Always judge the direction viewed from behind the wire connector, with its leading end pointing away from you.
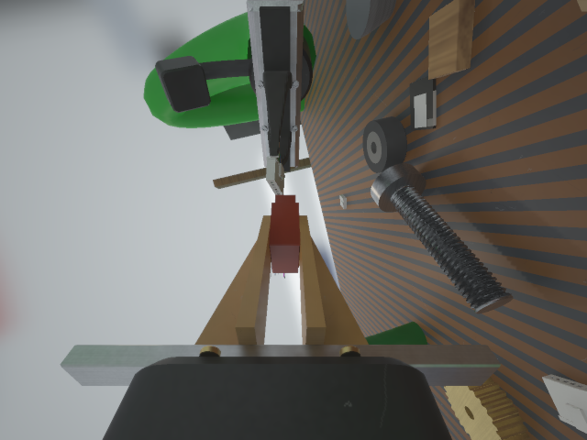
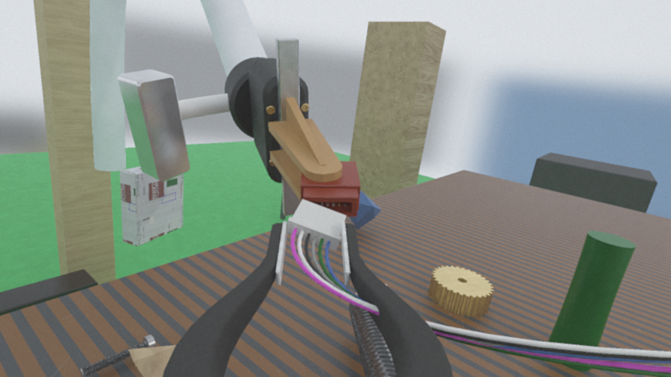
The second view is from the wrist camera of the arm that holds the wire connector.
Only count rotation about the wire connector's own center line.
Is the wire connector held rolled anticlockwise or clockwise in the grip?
Clockwise
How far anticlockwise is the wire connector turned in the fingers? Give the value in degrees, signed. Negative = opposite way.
-14
